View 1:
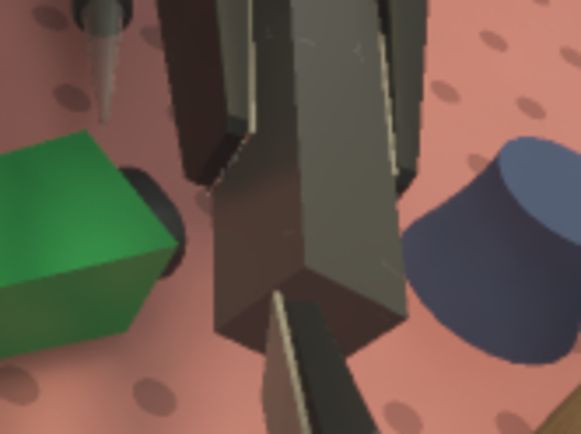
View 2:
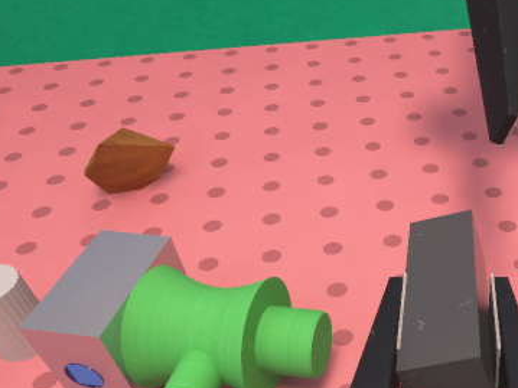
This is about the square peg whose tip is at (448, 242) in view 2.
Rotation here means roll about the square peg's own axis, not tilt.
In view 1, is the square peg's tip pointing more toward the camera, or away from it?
toward
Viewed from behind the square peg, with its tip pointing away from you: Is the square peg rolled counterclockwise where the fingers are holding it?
yes
